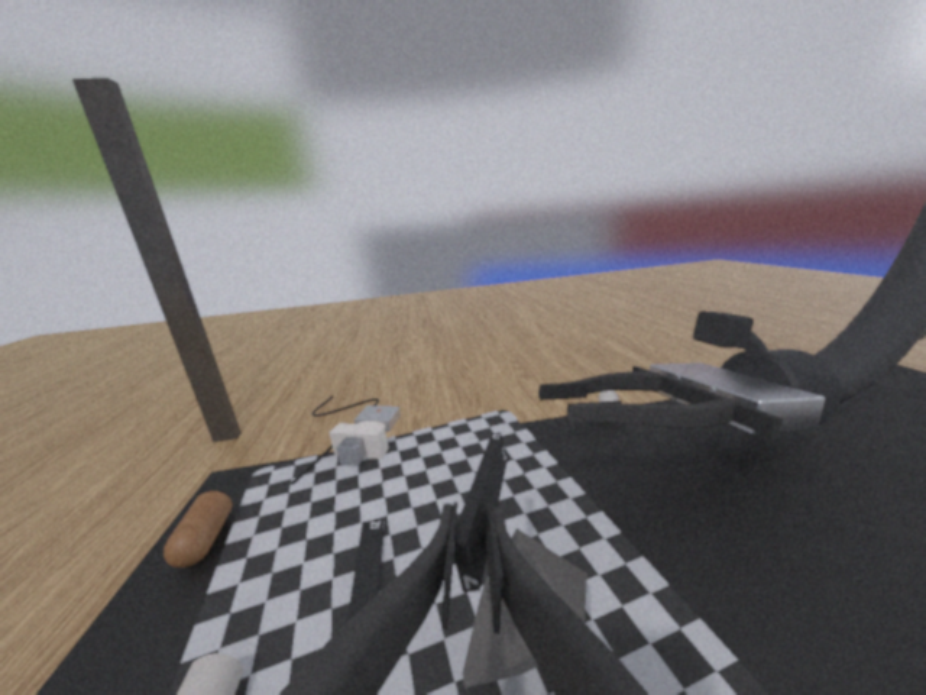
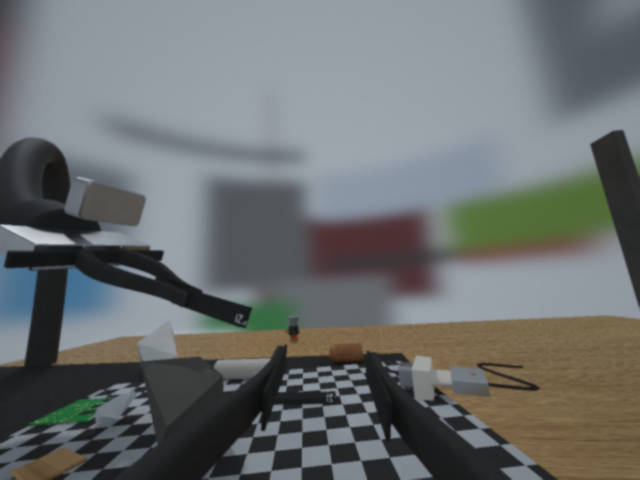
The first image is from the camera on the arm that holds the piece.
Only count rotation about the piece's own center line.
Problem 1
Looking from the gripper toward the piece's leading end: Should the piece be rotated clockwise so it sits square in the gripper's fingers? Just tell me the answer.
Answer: yes
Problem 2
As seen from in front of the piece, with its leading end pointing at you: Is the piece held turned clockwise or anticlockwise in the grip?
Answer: clockwise
